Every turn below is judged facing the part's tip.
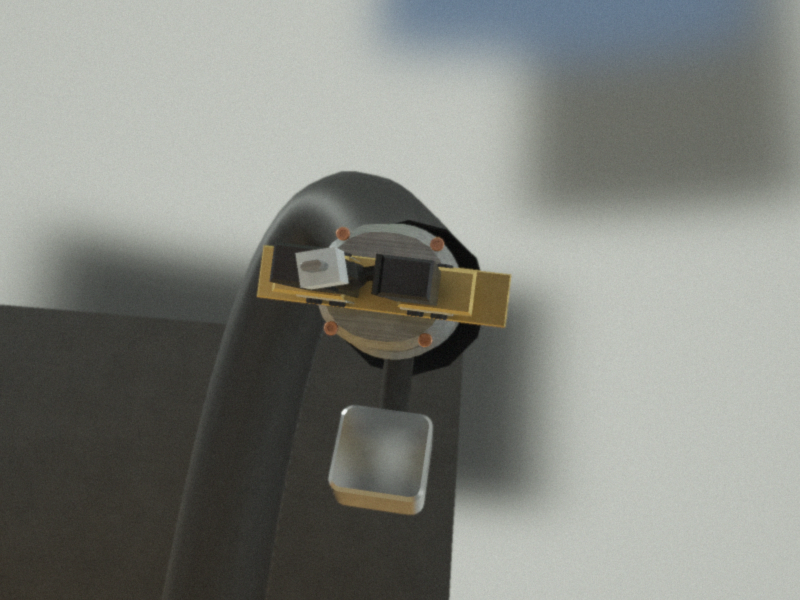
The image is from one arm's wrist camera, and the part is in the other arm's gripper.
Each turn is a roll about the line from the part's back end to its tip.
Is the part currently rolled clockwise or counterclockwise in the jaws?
Counterclockwise
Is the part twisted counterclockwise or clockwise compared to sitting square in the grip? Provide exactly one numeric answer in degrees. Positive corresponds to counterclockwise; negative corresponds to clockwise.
16
